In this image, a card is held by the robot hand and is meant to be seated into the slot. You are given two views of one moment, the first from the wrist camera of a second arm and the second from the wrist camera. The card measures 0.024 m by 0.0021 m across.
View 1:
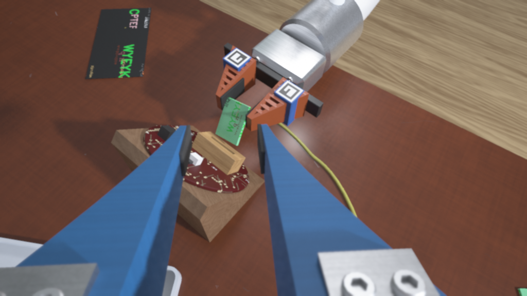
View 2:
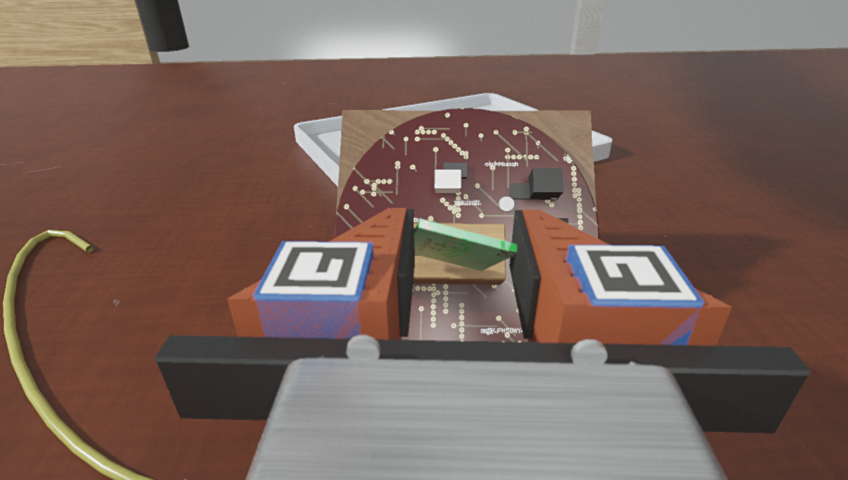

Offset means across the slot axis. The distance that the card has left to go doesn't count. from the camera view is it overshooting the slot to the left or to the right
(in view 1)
to the right
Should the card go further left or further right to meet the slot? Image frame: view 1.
left
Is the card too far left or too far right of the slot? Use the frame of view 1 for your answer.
right
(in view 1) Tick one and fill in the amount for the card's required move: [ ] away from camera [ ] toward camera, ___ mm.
Toward camera, 3.1 mm
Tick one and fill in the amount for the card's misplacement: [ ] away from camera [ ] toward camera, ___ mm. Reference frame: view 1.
Away from camera, 3.1 mm
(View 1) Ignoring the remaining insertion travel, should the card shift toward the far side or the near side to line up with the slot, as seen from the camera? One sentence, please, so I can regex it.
It should shift toward the near side.
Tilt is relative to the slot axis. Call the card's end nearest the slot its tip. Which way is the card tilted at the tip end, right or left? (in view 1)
Right
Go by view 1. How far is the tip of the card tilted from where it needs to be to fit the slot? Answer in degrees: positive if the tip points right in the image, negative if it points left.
+10°
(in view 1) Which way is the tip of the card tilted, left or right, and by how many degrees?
Right, 10 degrees
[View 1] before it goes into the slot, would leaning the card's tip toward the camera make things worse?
yes
